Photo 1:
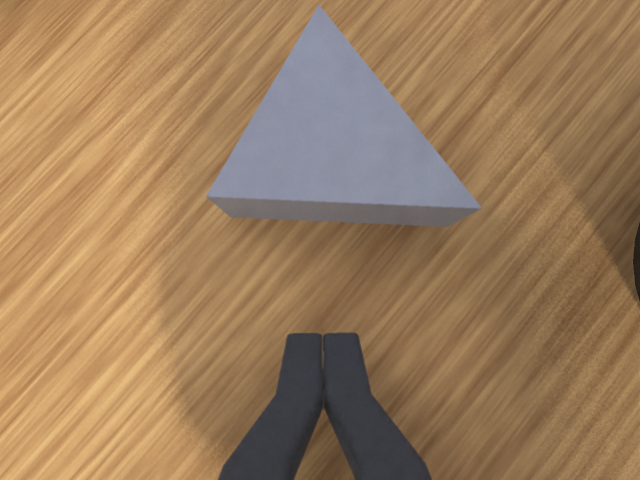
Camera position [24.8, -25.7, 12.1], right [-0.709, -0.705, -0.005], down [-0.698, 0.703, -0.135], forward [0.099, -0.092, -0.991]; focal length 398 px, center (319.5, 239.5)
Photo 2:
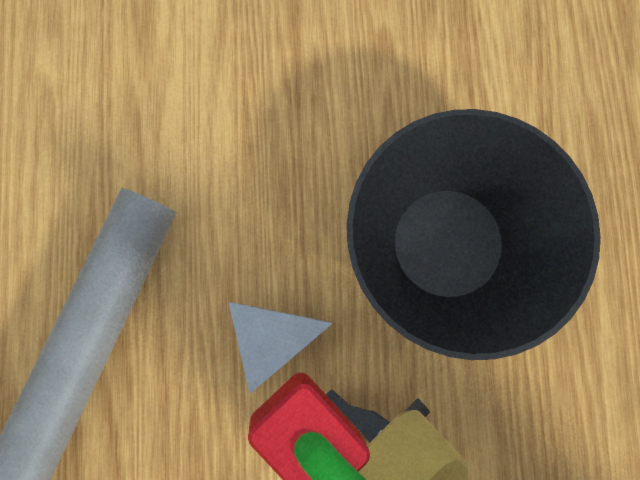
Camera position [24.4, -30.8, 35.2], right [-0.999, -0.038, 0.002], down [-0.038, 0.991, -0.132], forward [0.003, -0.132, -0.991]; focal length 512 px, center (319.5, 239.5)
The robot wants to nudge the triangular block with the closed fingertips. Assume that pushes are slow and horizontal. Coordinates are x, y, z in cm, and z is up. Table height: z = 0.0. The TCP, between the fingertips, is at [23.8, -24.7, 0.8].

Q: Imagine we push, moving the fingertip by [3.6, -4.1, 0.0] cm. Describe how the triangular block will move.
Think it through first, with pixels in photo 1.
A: The push goes from [322, 344] to [333, 155].
In photo 1, it goes mostly up.
The center of mass is at [333, 152]. Projected to the push's height, it's at [332, 158].
The push's line passes through the center of mass.
Pushing up, through the center of mass, slides it with almost no turn.
Answer: It slides along with almost no turn.

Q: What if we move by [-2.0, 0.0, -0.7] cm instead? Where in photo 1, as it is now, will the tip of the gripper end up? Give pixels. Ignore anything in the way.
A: [371, 390]
